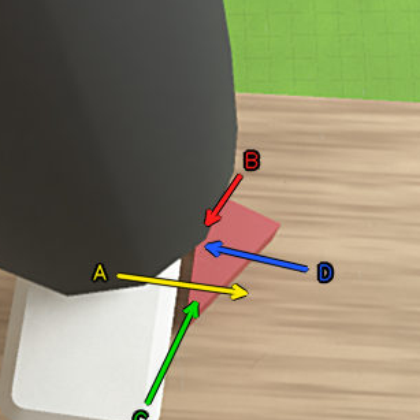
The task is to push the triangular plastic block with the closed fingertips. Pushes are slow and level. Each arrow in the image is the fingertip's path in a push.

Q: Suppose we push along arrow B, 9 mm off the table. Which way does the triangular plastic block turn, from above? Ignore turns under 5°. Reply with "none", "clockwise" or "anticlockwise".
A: anticlockwise
